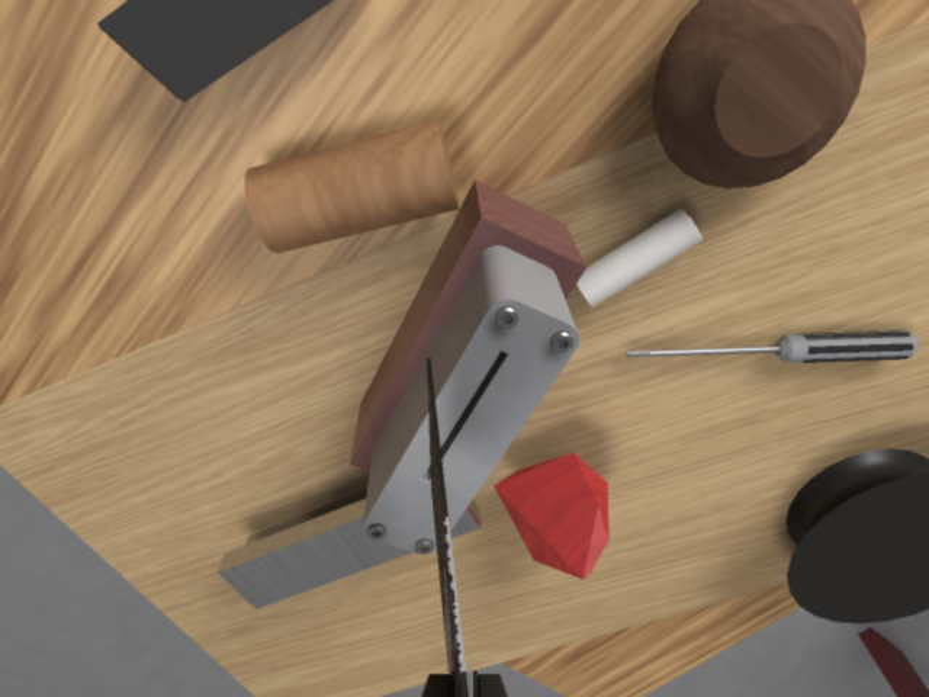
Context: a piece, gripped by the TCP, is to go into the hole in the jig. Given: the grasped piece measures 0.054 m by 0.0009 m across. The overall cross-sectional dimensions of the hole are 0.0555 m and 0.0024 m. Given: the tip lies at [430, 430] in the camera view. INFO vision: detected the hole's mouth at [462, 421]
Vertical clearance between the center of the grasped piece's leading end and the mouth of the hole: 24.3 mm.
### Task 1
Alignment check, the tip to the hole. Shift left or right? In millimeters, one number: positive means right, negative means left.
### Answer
+9.0
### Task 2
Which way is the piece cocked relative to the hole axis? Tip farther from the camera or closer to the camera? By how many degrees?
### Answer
Closer, 11.7 deg
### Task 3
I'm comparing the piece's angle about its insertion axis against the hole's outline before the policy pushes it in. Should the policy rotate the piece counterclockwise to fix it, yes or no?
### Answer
No.
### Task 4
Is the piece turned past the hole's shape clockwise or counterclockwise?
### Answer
counterclockwise
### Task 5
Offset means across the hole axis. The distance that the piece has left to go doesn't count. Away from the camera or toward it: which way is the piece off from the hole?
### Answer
toward
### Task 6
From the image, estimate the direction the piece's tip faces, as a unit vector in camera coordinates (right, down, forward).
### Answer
[-0.12, -0.68, 0.72]
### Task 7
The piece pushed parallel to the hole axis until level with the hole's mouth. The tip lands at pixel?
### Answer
[431, 378]
